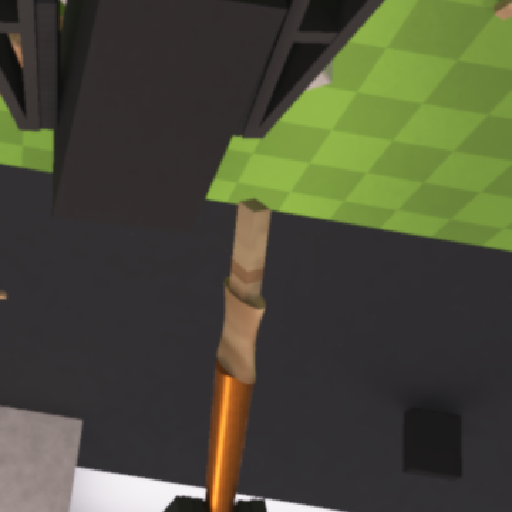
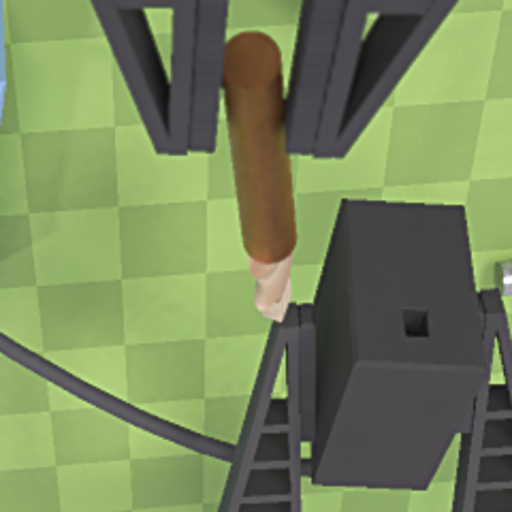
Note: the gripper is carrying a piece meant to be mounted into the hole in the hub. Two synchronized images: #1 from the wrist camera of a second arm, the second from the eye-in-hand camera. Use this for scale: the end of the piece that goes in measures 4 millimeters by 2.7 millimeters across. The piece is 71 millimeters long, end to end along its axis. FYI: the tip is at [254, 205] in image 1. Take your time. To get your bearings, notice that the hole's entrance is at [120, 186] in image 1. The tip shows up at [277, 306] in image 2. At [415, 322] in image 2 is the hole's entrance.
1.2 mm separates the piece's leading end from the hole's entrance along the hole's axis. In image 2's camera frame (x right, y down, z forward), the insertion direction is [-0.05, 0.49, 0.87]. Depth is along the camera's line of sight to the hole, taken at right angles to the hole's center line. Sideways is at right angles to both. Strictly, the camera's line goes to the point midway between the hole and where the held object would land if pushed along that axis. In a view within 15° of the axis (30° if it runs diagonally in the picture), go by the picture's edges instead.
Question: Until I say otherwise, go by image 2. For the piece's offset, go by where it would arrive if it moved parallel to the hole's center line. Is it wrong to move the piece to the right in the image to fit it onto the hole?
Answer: No
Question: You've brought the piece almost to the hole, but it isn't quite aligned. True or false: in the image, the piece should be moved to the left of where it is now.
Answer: False
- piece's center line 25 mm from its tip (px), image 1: [237, 351]
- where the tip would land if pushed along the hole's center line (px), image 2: [275, 311]
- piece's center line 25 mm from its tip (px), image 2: [270, 245]
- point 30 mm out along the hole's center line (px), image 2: [478, 167]
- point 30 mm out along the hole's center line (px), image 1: [81, 315]
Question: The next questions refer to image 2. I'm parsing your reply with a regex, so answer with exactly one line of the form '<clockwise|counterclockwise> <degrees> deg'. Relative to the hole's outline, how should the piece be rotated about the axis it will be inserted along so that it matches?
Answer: counterclockwise 20 deg
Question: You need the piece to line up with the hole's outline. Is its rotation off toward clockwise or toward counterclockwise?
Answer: It's off toward clockwise.
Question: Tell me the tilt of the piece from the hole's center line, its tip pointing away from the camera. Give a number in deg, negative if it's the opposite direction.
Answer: 23
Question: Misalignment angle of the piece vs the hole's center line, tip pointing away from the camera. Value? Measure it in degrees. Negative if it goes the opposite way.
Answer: 23
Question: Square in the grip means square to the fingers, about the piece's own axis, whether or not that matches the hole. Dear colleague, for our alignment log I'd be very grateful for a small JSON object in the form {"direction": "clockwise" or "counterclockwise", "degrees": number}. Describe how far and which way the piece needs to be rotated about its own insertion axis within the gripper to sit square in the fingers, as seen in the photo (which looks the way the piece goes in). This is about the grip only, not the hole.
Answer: {"direction": "counterclockwise", "degrees": 19}
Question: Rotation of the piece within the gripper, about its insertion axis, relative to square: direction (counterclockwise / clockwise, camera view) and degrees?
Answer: clockwise, 19°
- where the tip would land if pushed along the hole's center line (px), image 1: [257, 199]
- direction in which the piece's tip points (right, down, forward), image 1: [-0.03, -0.82, -0.57]
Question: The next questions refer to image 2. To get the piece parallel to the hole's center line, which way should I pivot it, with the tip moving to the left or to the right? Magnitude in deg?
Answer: 3° left
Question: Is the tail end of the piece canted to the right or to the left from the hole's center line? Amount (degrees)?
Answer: 3° left
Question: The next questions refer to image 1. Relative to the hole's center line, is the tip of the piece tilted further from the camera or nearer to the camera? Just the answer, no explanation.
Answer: further
